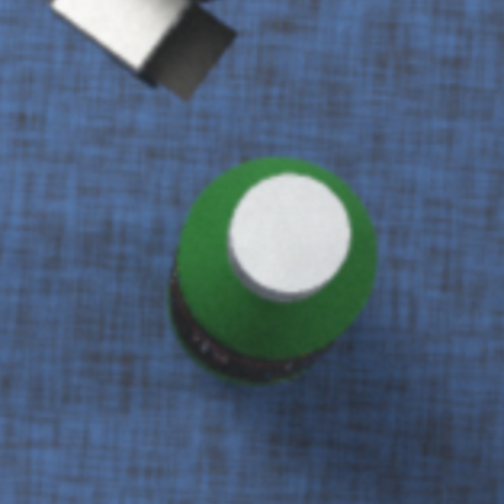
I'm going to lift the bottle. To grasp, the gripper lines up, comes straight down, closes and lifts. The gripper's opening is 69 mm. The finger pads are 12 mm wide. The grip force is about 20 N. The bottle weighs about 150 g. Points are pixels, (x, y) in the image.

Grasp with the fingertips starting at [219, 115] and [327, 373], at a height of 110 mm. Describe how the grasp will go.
It's held firmly, and lifts cleanly.
